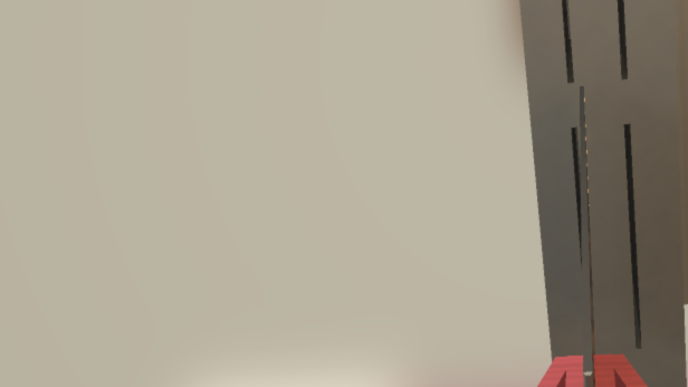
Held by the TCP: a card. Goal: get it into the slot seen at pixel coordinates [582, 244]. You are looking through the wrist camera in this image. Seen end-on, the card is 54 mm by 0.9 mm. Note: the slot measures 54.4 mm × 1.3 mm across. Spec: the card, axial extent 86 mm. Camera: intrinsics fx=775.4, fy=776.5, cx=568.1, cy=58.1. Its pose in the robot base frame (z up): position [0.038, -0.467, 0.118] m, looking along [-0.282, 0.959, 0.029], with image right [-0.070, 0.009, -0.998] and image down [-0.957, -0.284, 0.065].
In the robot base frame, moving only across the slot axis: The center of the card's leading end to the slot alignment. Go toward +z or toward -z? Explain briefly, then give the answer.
Move to the right ≈ -1.1 mm, along [-0.04, 0.00, -1.00]
Move away from the viewer ≈ 9.7 mm, along [-1.00, 0.00, 0.04]
z: -1.1 × -1.0 + 9.7 × 0.04 = 1.5 mm
Answer: +z
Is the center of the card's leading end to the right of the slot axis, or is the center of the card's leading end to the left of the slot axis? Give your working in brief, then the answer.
Tip at [586, 207], slot at [582, 244]
Gap along the axis ≈ 1.6 mm
Pushed straight in, it lands at [586, 203]
Its miss has a component of 5.1 px to the right
Scale that way ≈ 4.66 px/mm
Offset = 5.1 / 4.66 = 1.1 mm
Answer: right
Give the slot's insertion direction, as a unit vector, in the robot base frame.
[0.00, 1.00, 0.00]
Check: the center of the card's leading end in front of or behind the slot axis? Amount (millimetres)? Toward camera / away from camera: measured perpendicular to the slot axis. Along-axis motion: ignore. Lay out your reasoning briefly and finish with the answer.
Tip at [586, 207], slot at [582, 244]
Gap along the axis ≈ 1.6 mm
Pushed straight in, it lands at [586, 203]
Its miss has a component of 40.7 px toward the viewer
Scale that way ≈ 4.19 px/mm
Offset = 40.7 / 4.19 = 9.7 mm
Answer: 9.7 mm in front
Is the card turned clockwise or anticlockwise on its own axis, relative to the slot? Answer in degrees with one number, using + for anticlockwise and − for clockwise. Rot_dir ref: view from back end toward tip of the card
-1
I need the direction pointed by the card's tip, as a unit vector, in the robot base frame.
[0.00, 1.00, 0.00]
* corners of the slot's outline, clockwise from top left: [571, 132], [577, 131], [593, 347], [587, 347]
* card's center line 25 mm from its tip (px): [588, 272]
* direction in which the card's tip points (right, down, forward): [0.01, -0.28, 0.96]
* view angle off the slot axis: 30 deg
